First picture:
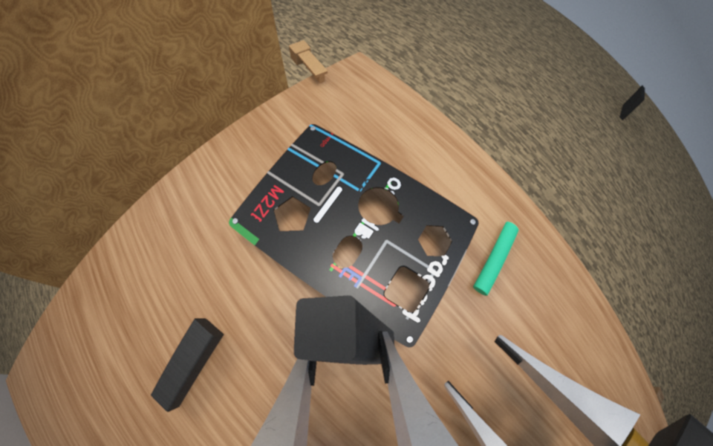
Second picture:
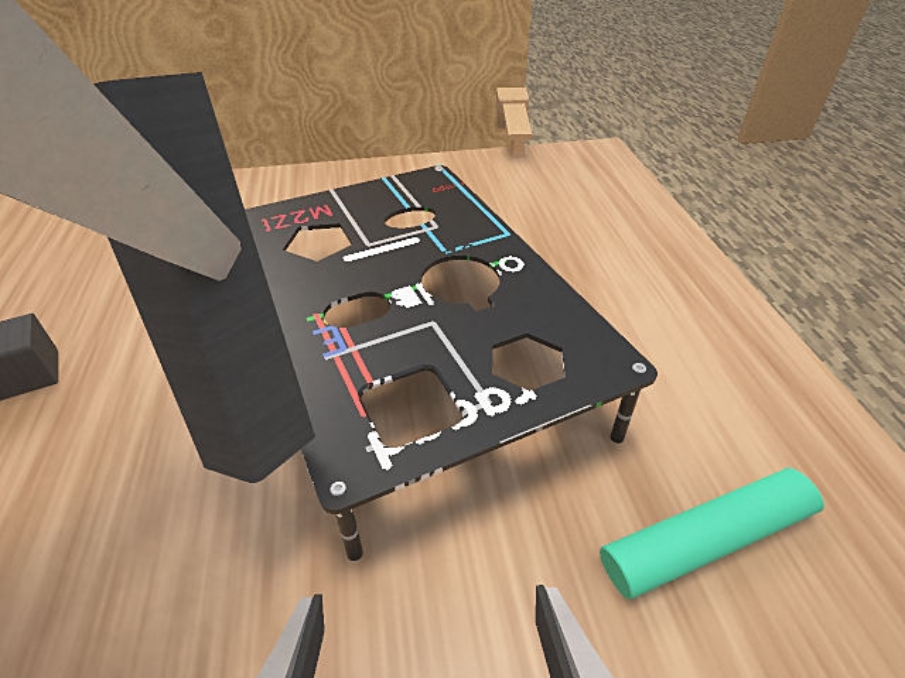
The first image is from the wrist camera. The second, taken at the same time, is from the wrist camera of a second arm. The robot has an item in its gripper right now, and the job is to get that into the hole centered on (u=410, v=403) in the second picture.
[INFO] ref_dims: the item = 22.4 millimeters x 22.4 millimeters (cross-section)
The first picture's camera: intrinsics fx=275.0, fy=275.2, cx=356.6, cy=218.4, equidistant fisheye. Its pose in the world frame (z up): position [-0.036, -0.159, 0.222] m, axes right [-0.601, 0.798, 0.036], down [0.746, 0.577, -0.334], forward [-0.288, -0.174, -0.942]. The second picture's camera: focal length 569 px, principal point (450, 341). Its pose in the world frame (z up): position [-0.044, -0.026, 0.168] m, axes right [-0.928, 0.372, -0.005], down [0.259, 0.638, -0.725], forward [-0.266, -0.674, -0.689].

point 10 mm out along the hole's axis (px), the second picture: (408, 381)
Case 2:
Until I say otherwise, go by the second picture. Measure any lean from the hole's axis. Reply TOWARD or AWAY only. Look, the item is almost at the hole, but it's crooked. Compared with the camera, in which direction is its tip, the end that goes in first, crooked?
TOWARD
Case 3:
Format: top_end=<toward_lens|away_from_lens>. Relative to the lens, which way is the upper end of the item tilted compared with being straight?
top_end=away_from_lens
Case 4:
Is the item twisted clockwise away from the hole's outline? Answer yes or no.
No
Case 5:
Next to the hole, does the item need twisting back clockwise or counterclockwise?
clockwise
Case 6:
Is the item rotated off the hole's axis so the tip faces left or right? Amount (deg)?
right, 3°
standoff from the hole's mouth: 0.0065 m
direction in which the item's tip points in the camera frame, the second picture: [0.16, 0.90, 0.41]
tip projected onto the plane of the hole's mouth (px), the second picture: (265, 464)
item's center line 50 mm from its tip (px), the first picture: (356, 340)
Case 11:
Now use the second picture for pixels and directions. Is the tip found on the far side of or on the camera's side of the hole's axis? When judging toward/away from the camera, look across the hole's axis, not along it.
camera's side
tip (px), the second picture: (260, 450)
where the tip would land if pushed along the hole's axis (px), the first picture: (376, 346)
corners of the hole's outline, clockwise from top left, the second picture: (356, 389), (431, 363), (467, 418), (386, 450)
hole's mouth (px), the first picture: (407, 289)
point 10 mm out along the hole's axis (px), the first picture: (411, 288)
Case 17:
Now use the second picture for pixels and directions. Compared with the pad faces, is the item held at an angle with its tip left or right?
right
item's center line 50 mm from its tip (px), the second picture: (196, 273)
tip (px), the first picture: (377, 347)
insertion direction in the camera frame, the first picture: [-0.04, 0.33, 0.94]
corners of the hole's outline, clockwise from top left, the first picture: (401, 264), (431, 283), (413, 314), (382, 295)
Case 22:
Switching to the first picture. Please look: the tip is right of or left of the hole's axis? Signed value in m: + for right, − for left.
-0.0220
